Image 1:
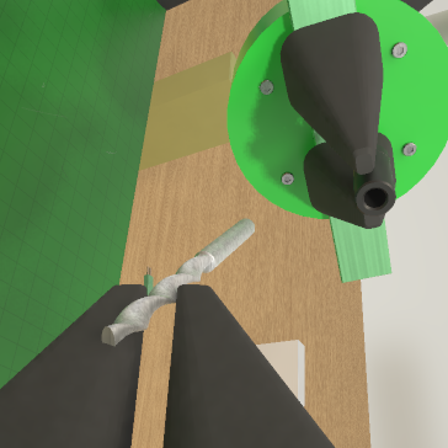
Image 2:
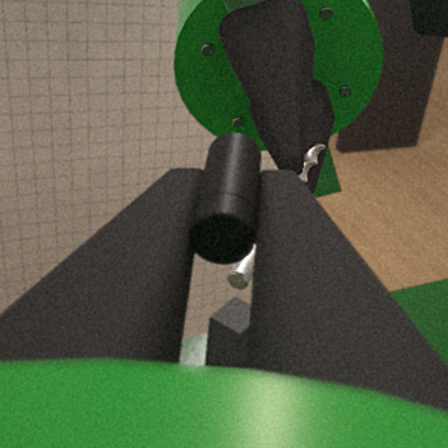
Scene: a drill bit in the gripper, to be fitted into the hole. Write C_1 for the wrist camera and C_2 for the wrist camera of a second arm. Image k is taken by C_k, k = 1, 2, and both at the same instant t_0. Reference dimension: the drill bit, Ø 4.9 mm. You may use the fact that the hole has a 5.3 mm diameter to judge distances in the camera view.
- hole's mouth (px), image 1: [375, 199]
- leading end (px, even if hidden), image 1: [246, 227]
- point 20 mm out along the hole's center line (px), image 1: [379, 240]
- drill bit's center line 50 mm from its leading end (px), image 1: [171, 289]
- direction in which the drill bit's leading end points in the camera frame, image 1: [0.34, -0.32, 0.88]
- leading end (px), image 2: [236, 281]
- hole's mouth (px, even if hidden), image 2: [234, 155]
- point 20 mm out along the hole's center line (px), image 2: [242, 108]
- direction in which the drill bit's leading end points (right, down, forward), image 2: [-0.31, 0.43, -0.85]
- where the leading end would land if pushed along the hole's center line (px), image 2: [236, 289]
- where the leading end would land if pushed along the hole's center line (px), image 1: [247, 223]
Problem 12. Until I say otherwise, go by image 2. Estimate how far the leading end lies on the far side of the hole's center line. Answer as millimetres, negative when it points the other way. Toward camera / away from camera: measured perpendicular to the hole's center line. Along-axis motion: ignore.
33
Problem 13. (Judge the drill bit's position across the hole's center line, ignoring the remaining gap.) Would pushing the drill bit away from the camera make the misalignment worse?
Yes
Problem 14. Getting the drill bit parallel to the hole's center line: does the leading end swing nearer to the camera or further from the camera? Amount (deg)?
further, 2.4 degrees
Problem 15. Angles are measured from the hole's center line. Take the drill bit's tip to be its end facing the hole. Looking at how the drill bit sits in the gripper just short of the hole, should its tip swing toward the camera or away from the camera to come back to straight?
Its tip should swing 2.4° away from the camera.
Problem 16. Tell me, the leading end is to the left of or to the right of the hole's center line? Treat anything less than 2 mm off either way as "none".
right
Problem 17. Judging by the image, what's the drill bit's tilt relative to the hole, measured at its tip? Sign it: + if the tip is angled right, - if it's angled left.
-17.2°
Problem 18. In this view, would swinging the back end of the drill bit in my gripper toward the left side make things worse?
No
